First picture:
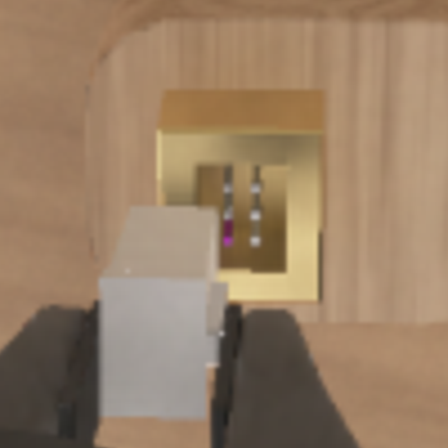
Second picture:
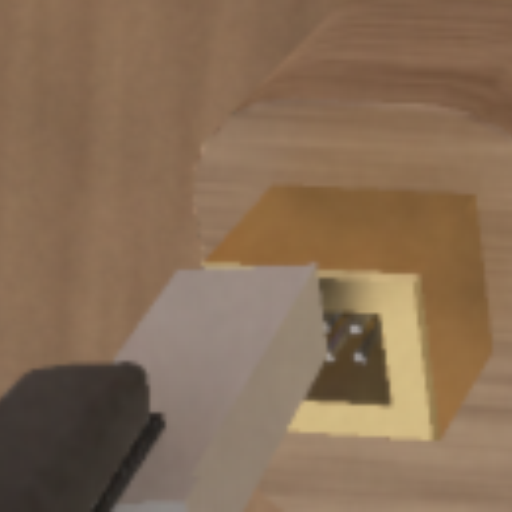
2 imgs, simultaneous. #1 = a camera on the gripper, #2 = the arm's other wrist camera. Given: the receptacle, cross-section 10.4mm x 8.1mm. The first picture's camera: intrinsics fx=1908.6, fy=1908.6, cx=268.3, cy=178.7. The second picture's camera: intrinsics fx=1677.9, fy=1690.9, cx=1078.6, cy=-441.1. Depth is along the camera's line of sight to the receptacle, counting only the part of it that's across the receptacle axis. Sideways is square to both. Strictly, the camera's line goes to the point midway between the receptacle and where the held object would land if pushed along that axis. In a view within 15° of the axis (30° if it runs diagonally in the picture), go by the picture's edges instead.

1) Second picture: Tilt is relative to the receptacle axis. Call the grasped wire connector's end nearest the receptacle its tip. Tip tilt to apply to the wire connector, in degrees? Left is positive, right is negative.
-6°
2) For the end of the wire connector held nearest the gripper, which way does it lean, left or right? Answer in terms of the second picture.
right
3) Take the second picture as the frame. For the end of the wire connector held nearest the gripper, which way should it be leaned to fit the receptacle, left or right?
left
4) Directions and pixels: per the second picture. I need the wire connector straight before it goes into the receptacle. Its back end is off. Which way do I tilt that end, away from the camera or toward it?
Away from the camera.
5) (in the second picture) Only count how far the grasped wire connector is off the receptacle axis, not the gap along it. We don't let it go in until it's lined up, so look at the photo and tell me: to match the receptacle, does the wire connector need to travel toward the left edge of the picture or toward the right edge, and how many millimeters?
Toward the right edge, 5.8 mm
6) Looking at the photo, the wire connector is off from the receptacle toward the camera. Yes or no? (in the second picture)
Yes
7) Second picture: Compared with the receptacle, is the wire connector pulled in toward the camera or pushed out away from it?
Pulled in
